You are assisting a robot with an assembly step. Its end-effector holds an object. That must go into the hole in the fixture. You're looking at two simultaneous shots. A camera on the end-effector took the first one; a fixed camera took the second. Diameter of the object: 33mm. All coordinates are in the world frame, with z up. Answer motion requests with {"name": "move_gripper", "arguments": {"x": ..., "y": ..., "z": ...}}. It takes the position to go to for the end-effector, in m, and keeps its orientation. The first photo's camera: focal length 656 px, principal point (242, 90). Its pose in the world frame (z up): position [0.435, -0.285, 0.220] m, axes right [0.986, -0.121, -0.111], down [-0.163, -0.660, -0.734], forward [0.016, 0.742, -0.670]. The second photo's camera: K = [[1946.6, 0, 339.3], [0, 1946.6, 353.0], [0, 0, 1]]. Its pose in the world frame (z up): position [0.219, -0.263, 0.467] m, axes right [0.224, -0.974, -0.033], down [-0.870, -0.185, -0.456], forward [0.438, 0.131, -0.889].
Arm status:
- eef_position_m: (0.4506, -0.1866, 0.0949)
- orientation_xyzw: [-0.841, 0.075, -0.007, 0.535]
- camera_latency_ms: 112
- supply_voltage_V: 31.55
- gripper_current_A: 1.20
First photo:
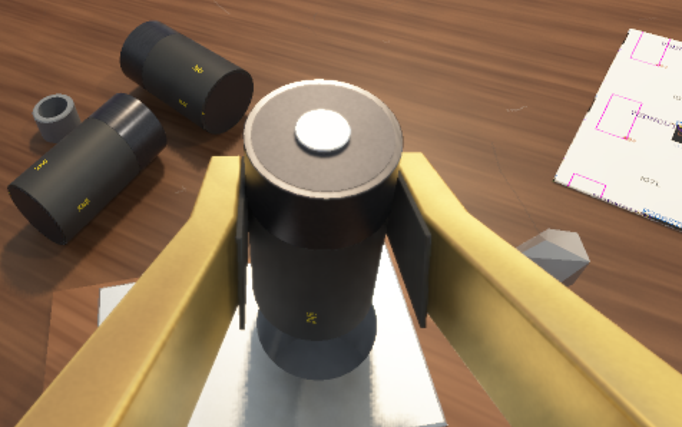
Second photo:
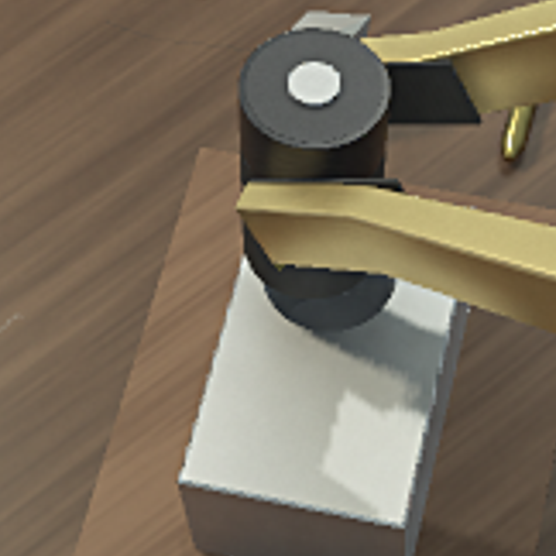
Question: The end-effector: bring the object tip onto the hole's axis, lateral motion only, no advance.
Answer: {"name": "move_gripper", "arguments": {"x": 0.4503, "y": -0.1909, "z": 0.0949}}
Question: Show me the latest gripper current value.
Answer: 1.20 A
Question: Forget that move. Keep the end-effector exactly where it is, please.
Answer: {"name": "move_gripper", "arguments": {"x": 0.4506, "y": -0.1866, "z": 0.0949}}
